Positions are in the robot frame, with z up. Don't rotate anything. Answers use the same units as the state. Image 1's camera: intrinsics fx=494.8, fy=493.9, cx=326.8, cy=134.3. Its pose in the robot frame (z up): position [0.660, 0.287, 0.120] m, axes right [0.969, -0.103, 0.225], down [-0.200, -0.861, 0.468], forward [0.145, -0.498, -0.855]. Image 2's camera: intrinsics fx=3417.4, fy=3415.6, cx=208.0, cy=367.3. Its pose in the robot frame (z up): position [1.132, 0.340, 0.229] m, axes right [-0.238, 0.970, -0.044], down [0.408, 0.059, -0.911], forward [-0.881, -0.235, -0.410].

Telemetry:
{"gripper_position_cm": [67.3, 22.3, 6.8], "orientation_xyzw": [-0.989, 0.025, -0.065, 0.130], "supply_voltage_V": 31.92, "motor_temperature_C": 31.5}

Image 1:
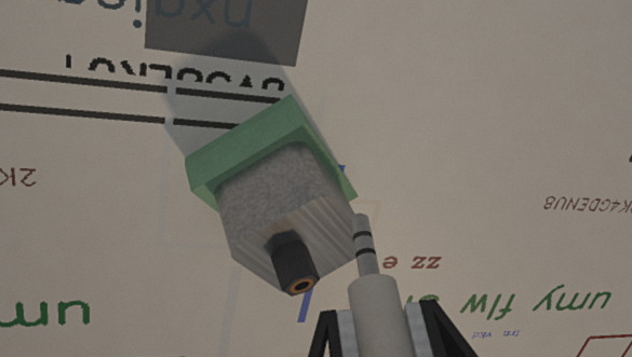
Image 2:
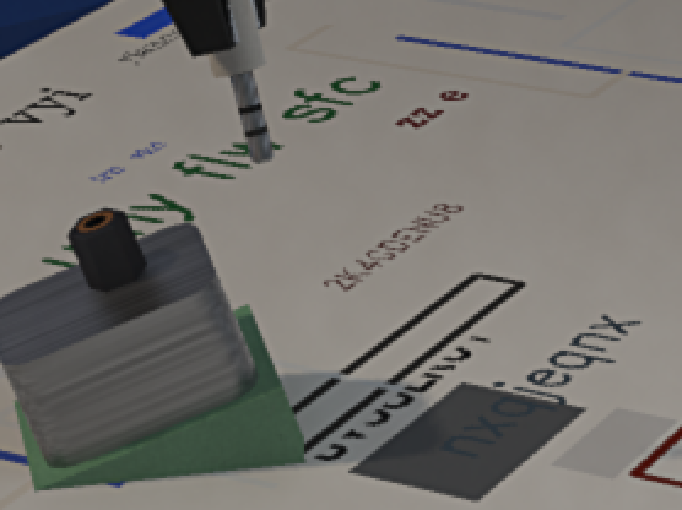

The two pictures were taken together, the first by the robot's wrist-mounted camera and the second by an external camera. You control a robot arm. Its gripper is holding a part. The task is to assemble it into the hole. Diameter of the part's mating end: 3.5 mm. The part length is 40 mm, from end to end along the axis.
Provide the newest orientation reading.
[-0.989, 0.025, -0.065, 0.130]

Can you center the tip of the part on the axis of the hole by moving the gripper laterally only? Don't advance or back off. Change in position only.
[-1.1, -3.2, -0.9]
